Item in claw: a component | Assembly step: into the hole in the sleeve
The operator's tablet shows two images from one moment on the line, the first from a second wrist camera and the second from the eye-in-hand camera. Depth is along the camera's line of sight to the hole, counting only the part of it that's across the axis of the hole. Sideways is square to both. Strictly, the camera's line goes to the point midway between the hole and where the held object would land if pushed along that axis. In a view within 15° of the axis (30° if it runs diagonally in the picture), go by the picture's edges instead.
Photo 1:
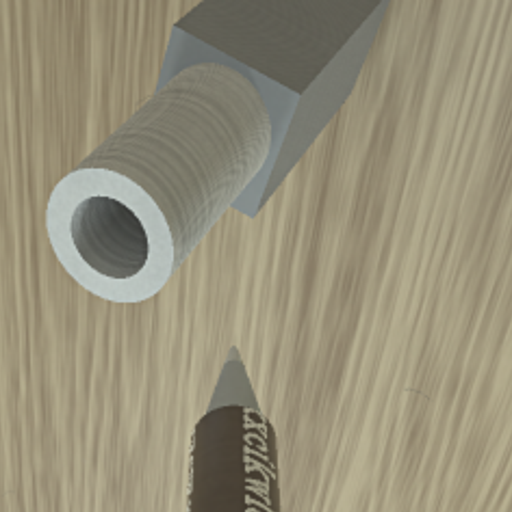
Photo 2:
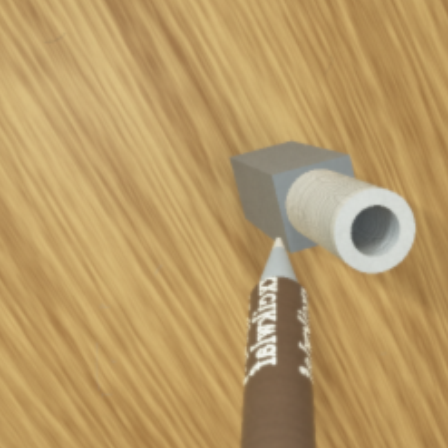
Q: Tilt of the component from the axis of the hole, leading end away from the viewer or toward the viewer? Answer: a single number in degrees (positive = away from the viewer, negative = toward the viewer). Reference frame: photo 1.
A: 17

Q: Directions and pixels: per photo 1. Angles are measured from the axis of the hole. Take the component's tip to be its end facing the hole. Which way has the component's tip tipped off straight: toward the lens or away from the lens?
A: Away from the lens, by 17°.

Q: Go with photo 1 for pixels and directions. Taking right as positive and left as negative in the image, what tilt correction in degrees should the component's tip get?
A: 13°

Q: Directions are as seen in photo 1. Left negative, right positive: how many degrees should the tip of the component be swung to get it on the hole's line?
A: 13°
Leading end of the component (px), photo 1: x=233, y=349
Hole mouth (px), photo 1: x=109, y=238
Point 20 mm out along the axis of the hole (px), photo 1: x=52, y=298
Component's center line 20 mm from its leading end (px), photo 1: x=233, y=411
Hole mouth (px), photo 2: x=375, y=231
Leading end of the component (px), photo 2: x=278, y=239
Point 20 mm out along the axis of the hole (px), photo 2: x=407, y=247
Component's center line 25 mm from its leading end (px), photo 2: x=278, y=291
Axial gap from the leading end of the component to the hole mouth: 2.7 mm
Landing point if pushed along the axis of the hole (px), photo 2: x=276, y=237
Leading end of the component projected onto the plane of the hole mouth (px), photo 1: x=239, y=341
